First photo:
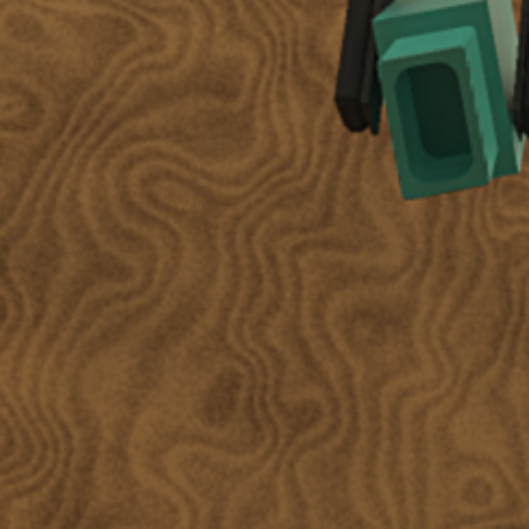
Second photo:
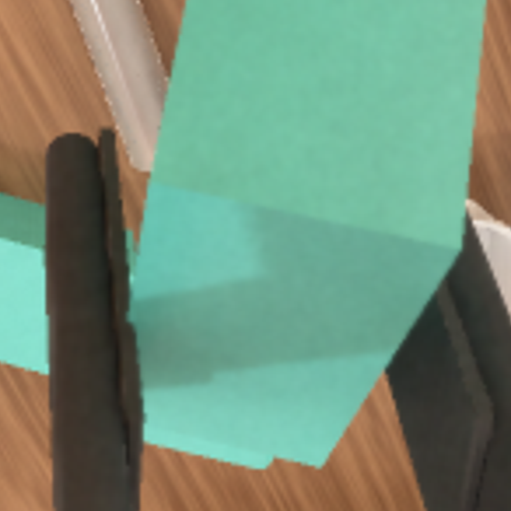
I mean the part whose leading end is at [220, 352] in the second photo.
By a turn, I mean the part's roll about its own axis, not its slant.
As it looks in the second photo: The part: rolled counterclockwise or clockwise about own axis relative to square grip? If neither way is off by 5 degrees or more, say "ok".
Clockwise
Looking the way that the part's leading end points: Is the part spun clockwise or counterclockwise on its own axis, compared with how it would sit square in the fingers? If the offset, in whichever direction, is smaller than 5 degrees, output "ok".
Clockwise
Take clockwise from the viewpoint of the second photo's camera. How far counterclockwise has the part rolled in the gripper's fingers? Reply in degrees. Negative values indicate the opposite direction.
-13.6
